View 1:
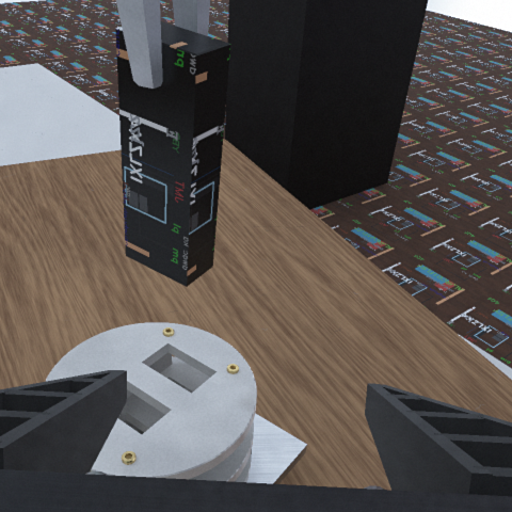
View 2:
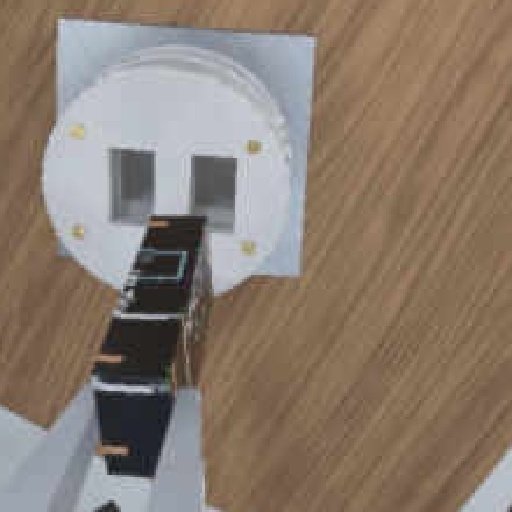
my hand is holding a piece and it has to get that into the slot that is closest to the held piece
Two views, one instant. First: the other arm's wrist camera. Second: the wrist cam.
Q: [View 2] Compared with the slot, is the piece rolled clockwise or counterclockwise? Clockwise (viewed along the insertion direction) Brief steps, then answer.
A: Across its tip, its midline runs from (156, 257) to (210, 259)
Matched to the slot, that would run from (155, 256) to (210, 261)
So it's rolled about 4° counterclockwise
=> Counterclockwise

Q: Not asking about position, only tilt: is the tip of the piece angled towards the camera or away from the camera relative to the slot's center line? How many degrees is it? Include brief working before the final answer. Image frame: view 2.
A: If it were straight, the piece would be seen about 26° from end-on
It's seen about 30° from end-on
Its back end leans 30 - 26 = 4° away from the camera, so its tip points towards the camera
=> Towards, 4°

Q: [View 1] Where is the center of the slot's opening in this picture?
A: (179, 367)

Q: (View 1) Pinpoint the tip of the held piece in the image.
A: (169, 261)

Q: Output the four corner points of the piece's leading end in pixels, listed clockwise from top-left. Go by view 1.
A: (125, 256), (153, 238), (212, 267), (186, 287)

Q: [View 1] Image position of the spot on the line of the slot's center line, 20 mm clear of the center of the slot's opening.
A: (178, 329)

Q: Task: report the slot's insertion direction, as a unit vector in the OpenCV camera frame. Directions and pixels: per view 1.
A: [-0.06, 0.78, 0.62]

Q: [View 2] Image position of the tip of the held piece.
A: (183, 258)

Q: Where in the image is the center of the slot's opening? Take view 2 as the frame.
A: (211, 195)

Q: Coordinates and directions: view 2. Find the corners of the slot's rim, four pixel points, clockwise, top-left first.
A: (189, 154), (237, 157), (233, 234), (187, 230)

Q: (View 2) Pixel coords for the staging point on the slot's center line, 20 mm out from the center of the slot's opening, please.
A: (206, 217)

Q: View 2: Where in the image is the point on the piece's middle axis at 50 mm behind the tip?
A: (154, 362)

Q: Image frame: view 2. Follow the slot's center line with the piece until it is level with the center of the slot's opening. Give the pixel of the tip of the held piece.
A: (202, 193)

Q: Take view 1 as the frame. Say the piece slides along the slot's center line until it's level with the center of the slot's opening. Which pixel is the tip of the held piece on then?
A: (173, 370)
